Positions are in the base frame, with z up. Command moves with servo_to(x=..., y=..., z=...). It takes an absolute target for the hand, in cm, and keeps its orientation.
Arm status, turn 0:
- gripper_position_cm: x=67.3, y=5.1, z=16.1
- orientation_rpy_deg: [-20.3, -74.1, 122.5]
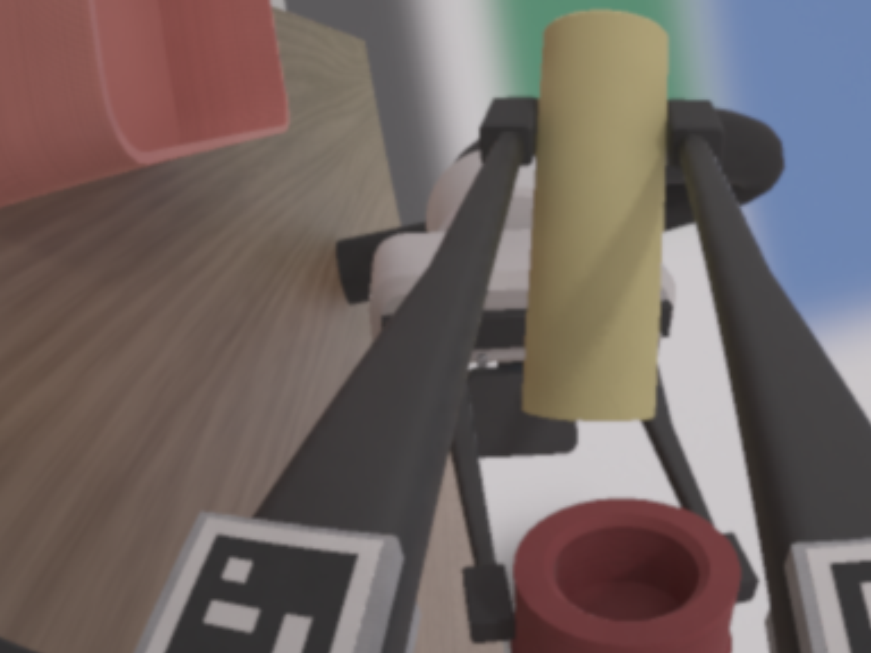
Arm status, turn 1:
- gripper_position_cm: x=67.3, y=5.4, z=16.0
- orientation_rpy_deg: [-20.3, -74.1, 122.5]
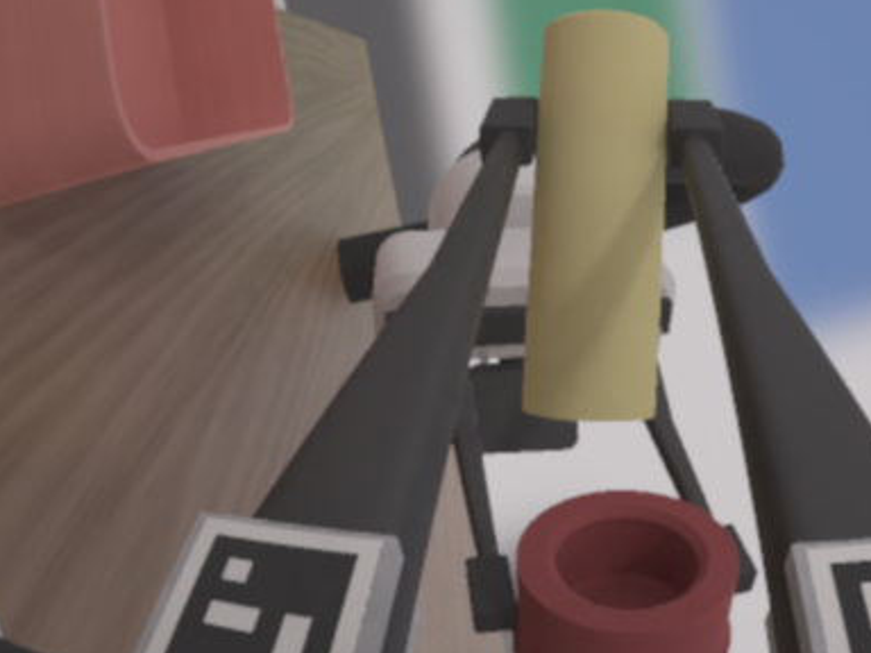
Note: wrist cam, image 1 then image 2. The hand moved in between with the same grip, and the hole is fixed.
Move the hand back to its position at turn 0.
servo_to(x=67.3, y=5.1, z=16.1)

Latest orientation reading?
[-20.3, -74.1, 122.5]

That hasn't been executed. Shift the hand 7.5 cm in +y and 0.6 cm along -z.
servo_to(x=67.3, y=12.9, z=15.4)
